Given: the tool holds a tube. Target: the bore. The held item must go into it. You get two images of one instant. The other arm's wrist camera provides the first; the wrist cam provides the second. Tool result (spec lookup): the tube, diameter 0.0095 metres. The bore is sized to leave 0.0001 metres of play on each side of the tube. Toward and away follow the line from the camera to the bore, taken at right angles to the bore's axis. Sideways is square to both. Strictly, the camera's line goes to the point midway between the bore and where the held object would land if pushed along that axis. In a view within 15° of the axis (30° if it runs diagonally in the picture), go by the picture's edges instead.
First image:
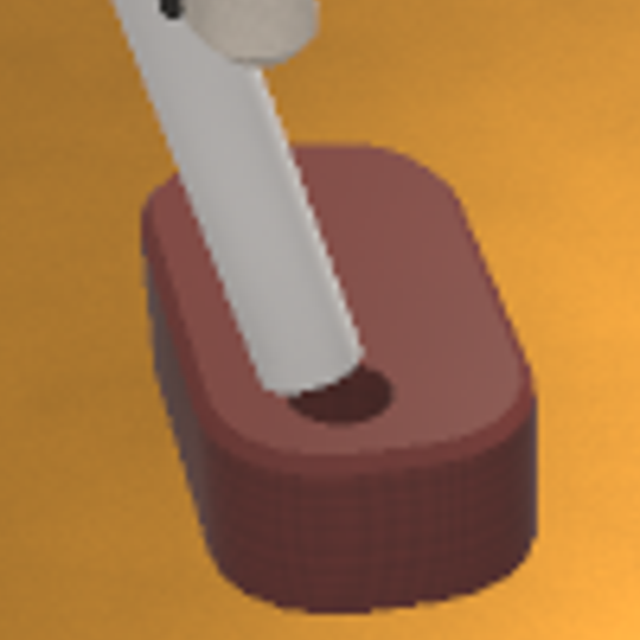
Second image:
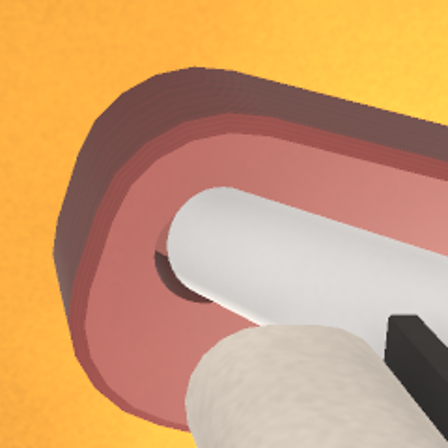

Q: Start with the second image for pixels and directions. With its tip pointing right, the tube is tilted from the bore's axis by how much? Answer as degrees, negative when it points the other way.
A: -17

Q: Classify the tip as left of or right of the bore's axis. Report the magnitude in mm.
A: 1.2 mm right

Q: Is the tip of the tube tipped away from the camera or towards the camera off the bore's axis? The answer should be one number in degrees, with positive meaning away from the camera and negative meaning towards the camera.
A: 4

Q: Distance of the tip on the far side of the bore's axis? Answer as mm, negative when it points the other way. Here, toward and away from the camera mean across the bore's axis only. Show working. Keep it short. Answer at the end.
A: The second image: tip at (219, 241), bore at (208, 253)
The first image: tip at (311, 364), bore at (340, 393)
Let g be the gap along the axis, d the offset away from the second image's camera, and s the offset to the right in the second image
s ≈ 1.2 mm
In the second image it looks -0.5 mm out along the axis: 0.43 g + 0.9 d - 0.01 s = -0.5
In the first image it looks 2.6 mm out along the axis: 0.82 g + 0.46 d + 0.34 s = 2.6
Solving: g = 4.1 mm, d = -2.5 mm
So: -2.5
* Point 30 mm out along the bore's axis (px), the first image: (323, 98)
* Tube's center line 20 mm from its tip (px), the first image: (235, 162)
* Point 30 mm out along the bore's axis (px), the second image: (295, 422)
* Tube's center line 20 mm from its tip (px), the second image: (340, 292)
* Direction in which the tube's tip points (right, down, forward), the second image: [-0.22, -0.14, 0.96]
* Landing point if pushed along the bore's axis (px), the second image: (209, 224)
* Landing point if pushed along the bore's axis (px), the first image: (313, 402)
